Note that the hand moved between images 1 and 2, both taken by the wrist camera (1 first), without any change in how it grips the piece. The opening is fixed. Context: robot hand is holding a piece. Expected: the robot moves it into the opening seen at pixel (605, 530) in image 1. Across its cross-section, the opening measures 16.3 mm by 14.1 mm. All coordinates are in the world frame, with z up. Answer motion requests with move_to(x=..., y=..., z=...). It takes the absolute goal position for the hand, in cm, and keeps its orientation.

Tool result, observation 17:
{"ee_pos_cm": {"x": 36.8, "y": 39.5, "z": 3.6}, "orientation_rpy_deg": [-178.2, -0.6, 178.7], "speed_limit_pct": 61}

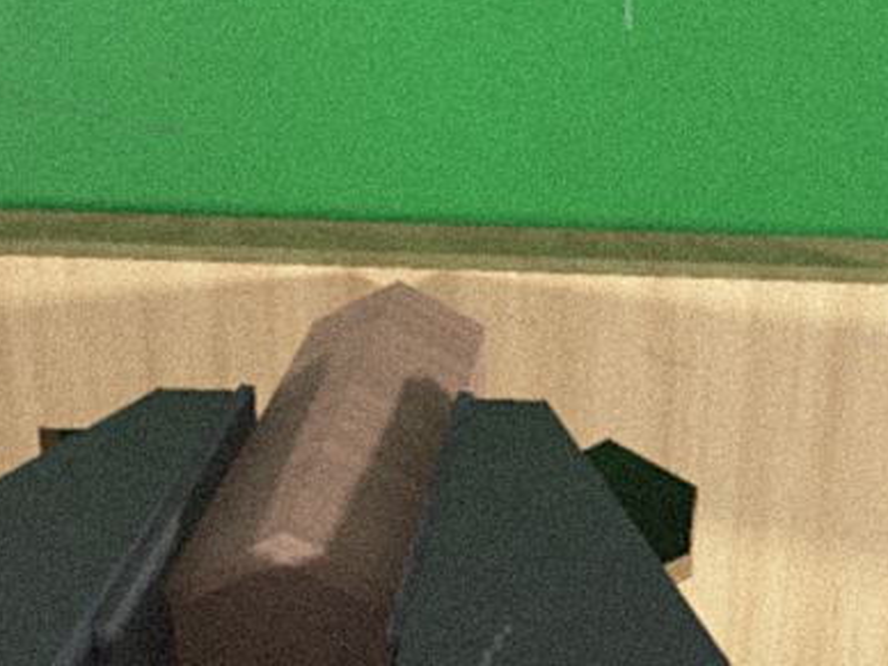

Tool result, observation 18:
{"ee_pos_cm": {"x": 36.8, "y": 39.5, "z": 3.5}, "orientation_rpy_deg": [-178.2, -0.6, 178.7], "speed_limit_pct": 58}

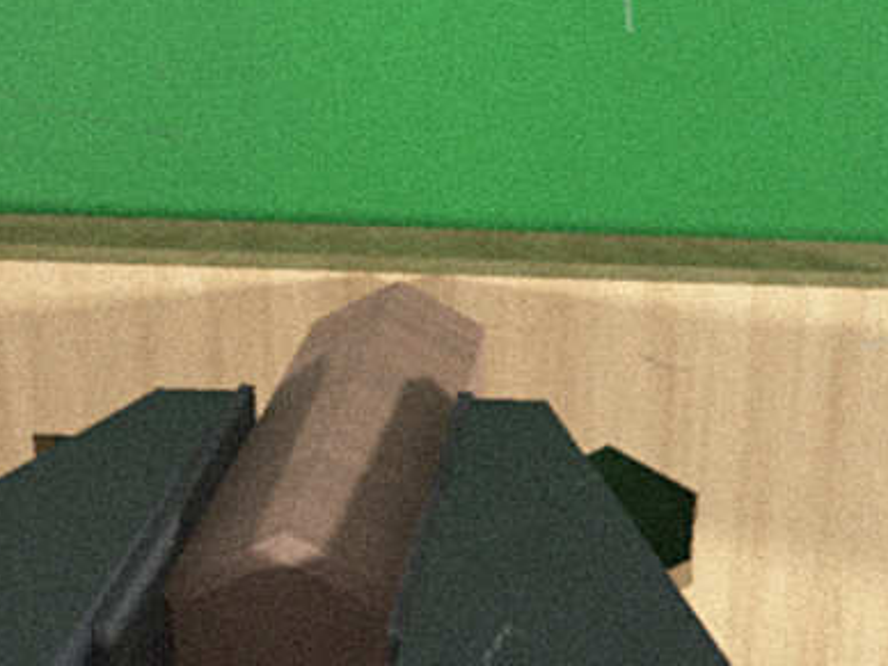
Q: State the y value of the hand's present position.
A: 39.5

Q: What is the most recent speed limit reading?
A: 58%
